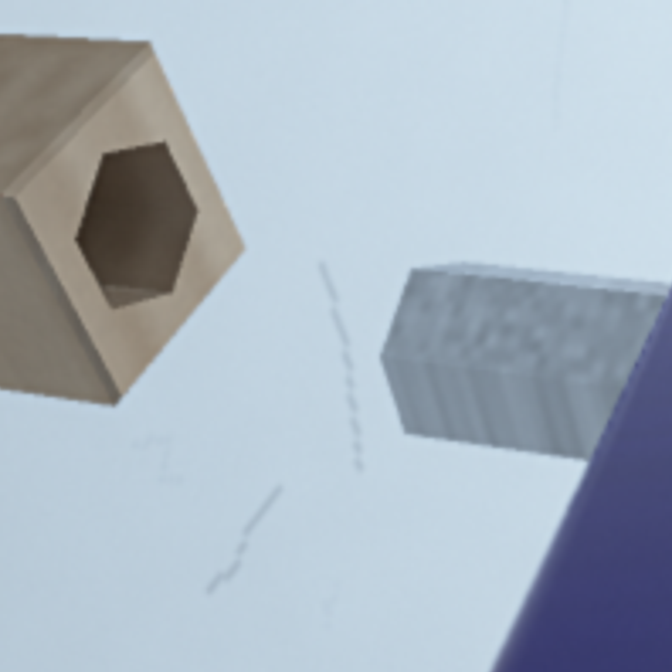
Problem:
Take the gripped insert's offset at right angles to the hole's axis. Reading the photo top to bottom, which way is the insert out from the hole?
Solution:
Toward the bottom
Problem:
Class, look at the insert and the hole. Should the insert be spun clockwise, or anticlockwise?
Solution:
anticlockwise
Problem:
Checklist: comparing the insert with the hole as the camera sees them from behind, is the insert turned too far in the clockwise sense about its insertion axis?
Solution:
Yes
